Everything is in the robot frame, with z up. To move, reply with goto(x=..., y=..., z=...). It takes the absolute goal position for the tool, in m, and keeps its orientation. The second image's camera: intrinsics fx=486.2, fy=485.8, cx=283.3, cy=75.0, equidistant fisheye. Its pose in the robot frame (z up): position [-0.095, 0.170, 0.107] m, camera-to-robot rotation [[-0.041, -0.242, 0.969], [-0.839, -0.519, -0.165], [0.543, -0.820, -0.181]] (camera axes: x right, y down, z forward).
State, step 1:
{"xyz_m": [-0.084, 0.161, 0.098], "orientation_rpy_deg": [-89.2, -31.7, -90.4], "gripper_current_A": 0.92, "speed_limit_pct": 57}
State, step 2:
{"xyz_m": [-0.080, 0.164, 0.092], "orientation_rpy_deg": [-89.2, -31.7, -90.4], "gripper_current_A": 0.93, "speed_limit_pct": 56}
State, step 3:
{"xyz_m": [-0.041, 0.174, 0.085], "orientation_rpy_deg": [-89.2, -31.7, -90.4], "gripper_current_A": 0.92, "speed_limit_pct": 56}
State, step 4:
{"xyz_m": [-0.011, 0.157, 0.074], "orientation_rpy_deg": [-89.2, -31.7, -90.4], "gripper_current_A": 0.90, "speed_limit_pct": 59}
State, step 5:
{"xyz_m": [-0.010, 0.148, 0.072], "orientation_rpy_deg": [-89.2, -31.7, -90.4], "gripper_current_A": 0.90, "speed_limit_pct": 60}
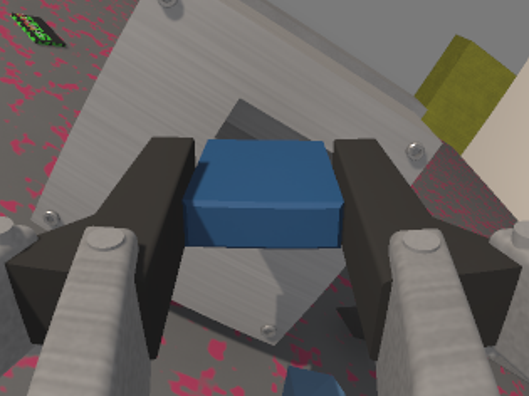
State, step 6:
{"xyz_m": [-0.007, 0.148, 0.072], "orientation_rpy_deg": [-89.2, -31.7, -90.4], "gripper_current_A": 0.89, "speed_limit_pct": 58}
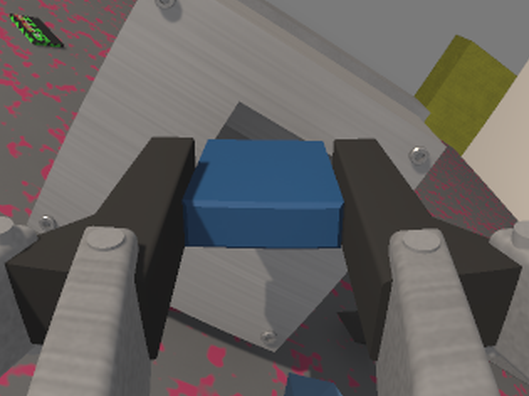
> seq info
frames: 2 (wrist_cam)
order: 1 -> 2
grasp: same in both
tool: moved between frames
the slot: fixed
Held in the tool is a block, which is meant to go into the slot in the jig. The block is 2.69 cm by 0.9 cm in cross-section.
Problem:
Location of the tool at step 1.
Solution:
[-0.084, 0.161, 0.098]
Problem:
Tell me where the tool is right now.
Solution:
[-0.007, 0.148, 0.072]
